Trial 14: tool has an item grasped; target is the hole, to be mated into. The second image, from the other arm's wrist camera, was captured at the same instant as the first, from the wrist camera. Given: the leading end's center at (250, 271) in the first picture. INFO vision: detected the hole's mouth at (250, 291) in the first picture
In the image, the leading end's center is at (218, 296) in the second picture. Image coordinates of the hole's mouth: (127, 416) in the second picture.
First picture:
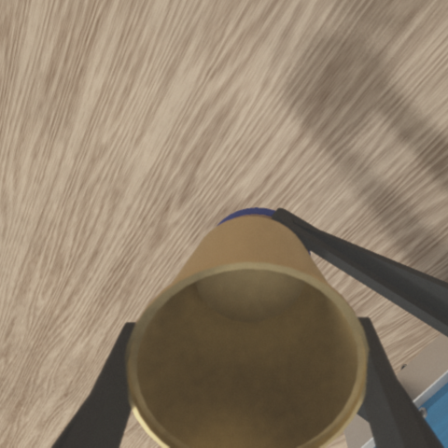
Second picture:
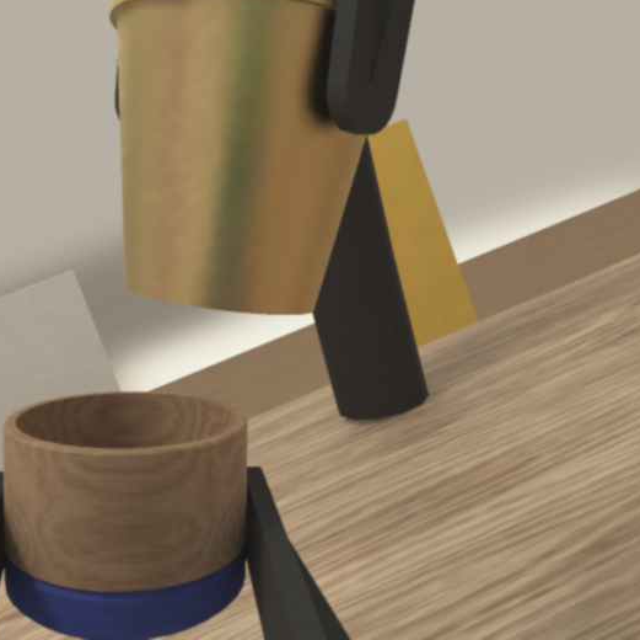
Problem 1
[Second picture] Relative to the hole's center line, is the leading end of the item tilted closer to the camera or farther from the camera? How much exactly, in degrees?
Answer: farther, 3°
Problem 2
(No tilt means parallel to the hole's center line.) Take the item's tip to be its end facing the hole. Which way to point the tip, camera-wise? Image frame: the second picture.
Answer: Toward the camera.
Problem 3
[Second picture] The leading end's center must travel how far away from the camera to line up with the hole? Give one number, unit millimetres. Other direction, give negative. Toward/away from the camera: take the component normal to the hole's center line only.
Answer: -11.3
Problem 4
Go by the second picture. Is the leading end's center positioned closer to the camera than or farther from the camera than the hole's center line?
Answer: farther
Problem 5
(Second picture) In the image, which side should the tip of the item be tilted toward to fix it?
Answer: Right
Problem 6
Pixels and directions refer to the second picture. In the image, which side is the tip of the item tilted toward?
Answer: Left
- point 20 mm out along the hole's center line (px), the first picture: (242, 321)
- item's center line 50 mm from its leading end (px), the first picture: (249, 364)
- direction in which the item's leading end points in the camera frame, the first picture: [-0.07, -0.27, 0.96]
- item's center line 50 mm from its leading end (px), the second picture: (251, 49)
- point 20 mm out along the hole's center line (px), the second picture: (127, 312)
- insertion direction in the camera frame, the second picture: [-0.01, 1.00, 0.06]
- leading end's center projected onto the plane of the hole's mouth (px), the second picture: (217, 403)
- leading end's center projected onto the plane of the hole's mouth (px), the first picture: (258, 242)
